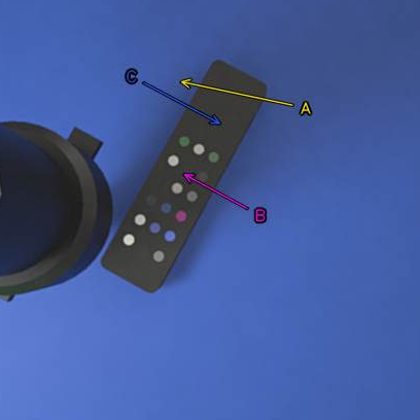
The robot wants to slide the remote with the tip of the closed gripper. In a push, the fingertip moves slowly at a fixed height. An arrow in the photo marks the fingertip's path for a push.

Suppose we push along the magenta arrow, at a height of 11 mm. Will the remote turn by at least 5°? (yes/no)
no
